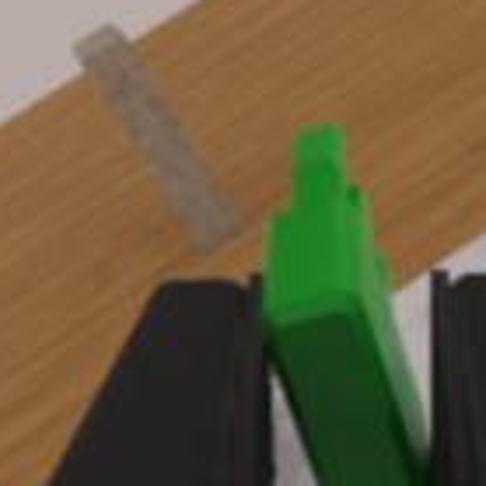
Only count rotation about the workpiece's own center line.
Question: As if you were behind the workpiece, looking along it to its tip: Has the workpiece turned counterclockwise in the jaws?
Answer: Yes
